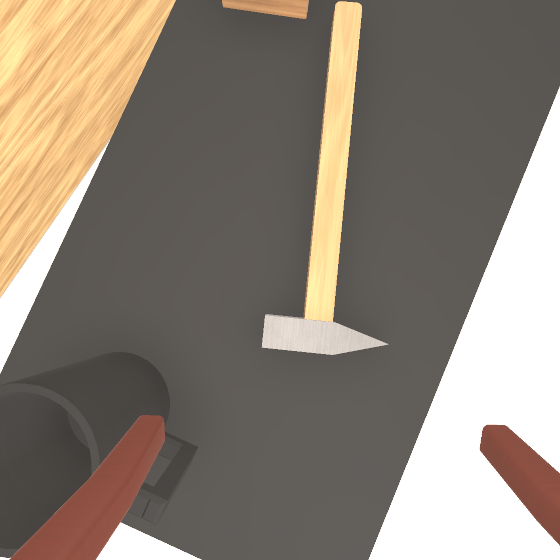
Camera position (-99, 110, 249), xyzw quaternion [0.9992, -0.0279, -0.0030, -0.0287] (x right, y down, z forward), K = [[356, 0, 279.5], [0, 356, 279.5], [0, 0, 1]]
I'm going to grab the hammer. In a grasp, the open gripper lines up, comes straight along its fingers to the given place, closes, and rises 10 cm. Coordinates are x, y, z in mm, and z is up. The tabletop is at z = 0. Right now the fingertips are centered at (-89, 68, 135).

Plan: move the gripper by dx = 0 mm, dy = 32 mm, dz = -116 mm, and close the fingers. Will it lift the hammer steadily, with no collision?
No

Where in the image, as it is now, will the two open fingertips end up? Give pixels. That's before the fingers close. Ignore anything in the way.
(222, 313) and (375, 317)

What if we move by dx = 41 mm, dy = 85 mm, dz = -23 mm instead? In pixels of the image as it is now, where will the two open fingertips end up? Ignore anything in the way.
(281, 178) and (534, 184)

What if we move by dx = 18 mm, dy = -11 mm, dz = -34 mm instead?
(238, 424) and (481, 431)
